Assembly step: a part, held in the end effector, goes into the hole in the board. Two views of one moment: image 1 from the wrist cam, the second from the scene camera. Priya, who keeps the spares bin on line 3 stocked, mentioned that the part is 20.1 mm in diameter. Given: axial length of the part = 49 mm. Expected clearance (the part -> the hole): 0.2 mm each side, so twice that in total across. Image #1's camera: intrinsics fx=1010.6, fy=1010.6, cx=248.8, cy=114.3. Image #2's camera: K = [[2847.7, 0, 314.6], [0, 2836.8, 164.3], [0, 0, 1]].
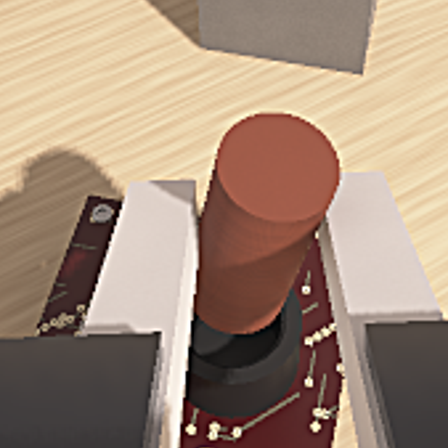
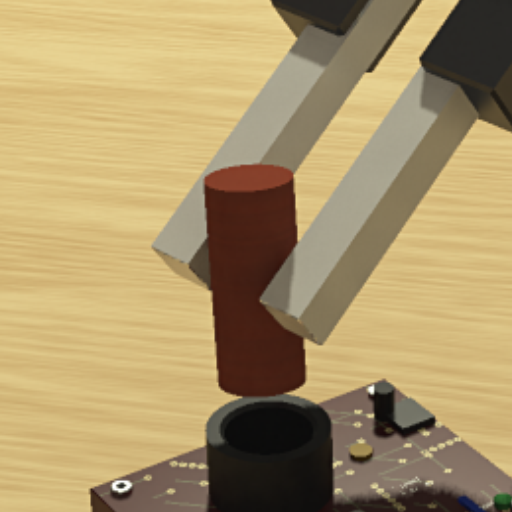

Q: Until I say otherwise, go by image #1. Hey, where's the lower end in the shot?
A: (235, 285)
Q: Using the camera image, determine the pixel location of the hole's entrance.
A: (232, 318)
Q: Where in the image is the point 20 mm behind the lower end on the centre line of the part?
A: (251, 242)
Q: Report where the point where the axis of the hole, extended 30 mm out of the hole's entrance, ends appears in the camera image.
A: (231, 240)
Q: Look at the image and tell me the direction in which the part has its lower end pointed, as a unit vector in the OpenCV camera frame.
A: [-0.15, 0.54, 0.83]
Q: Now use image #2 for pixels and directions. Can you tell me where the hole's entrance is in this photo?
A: (268, 427)
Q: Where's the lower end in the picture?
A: (262, 380)
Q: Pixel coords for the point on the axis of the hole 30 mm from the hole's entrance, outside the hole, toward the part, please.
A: (263, 315)
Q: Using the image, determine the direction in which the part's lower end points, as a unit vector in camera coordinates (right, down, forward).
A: [0.06, 0.95, 0.29]
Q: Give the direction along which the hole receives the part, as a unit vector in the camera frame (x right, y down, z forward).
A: [0.03, 0.88, 0.47]
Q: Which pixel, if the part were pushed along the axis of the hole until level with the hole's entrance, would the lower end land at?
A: (264, 427)
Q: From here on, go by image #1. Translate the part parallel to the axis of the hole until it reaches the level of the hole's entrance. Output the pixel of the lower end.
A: (236, 316)
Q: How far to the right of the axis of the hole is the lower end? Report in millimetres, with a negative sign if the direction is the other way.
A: 0.7
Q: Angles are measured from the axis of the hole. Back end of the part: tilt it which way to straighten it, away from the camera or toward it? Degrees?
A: Away from the camera, 7°
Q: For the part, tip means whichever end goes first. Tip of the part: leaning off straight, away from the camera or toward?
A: Away
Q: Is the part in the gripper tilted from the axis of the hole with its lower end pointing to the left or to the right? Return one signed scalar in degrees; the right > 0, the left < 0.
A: -8
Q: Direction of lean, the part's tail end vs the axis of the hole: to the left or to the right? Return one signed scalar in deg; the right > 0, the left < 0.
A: 8
